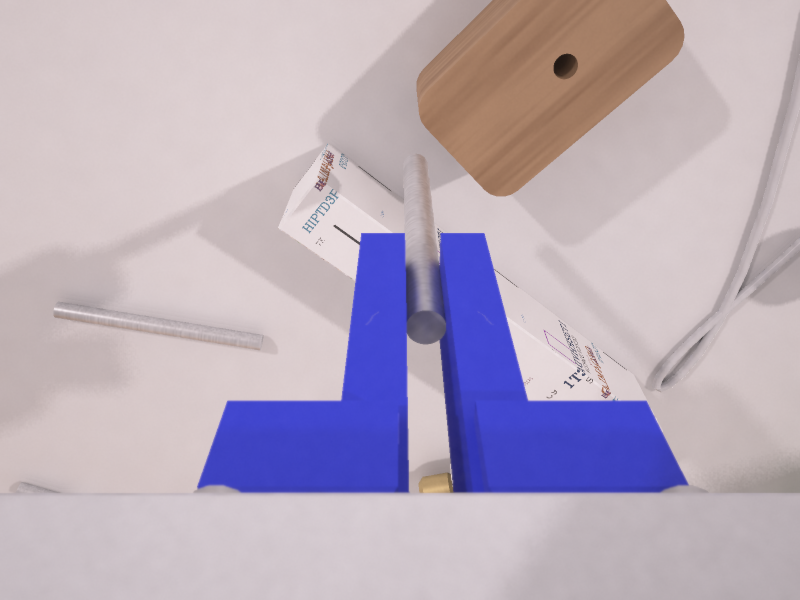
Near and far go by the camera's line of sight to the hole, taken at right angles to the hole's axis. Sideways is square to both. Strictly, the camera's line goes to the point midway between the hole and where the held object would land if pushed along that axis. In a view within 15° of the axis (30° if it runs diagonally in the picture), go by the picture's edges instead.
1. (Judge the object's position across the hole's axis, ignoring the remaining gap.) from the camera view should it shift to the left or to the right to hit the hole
to the right

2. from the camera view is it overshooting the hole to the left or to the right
to the left

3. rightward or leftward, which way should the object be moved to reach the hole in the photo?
rightward
